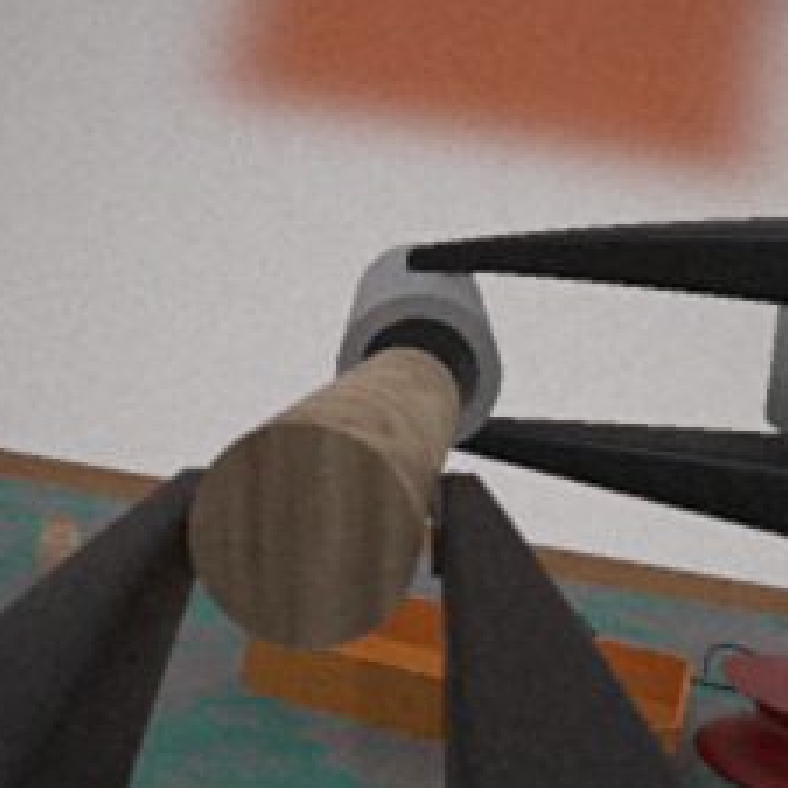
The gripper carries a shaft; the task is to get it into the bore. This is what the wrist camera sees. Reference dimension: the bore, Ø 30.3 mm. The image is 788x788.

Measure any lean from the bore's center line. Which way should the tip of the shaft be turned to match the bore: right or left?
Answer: Left

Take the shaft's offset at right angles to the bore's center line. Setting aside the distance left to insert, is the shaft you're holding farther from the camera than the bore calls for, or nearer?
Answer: Farther

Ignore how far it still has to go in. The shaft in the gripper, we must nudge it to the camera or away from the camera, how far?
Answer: To the camera, 5 mm.

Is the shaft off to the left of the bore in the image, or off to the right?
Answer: It's off to the left.

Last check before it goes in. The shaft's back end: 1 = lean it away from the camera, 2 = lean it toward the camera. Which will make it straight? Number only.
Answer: 1

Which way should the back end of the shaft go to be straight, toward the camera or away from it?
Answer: Away from the camera, by 11°.
